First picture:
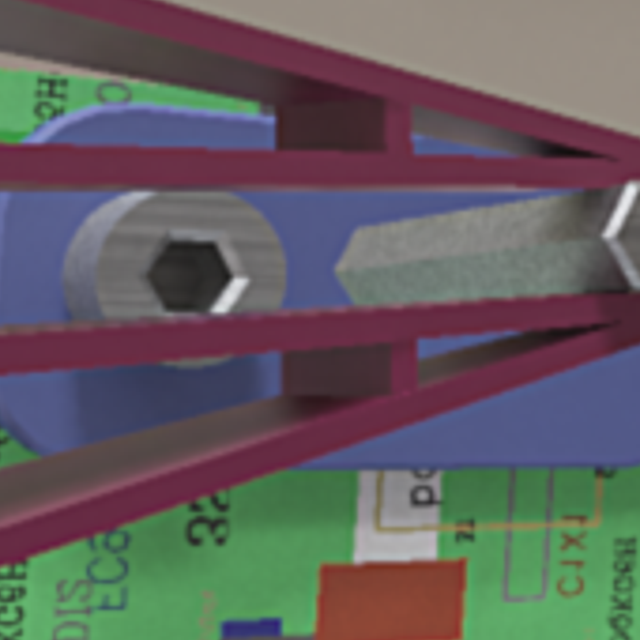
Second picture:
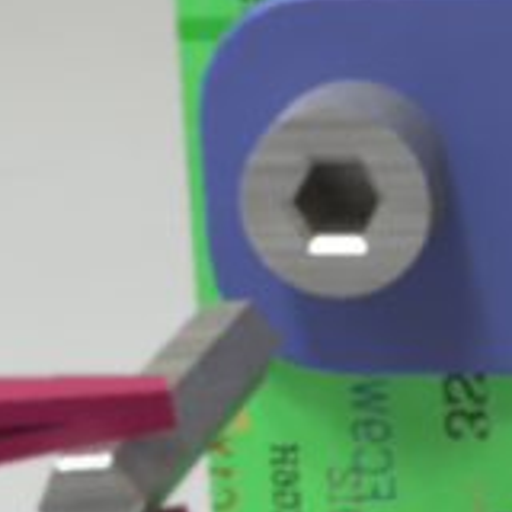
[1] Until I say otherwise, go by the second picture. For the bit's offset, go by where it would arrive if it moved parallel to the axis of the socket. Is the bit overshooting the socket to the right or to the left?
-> right
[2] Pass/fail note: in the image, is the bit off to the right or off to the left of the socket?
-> Off to the right
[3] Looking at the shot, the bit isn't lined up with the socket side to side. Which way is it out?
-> Right
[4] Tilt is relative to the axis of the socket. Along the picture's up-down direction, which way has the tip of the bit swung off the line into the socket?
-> Downward
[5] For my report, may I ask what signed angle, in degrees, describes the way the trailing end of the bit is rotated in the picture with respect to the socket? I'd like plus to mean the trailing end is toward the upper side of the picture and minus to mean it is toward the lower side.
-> +3°
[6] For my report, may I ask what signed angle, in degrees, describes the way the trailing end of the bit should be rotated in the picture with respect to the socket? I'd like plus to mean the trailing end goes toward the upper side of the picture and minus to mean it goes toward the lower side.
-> -3°
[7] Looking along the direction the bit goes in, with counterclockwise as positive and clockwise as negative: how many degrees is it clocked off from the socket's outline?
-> 5°
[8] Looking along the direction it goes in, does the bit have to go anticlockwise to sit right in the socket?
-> No
